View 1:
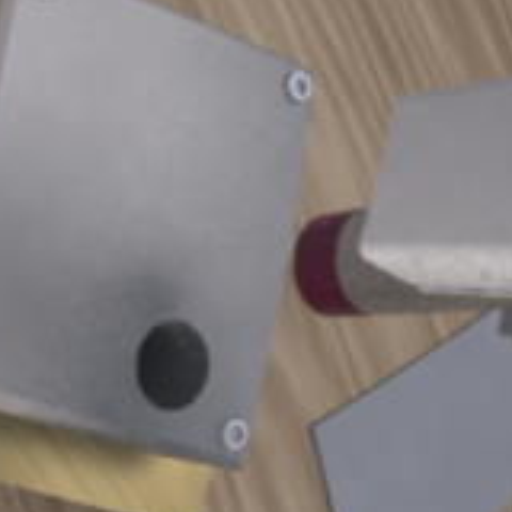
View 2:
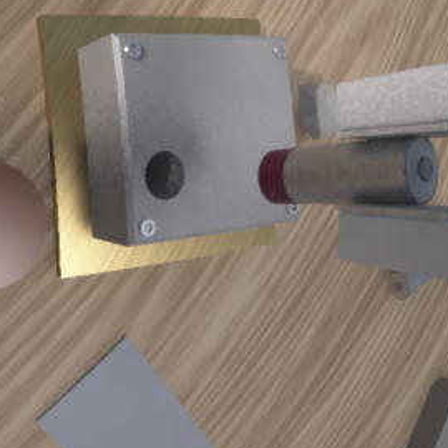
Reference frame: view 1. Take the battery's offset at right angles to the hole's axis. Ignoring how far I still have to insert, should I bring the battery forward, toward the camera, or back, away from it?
I should bring it forward.
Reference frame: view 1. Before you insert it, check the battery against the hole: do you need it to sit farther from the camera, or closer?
Closer
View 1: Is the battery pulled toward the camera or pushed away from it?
pushed
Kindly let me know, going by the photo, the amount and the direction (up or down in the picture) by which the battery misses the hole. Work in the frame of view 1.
Up, 14 mm
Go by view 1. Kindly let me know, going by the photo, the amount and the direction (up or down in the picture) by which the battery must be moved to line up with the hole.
Down, 14 mm
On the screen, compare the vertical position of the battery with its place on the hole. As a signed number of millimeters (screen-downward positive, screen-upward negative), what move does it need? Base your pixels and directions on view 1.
+14 mm
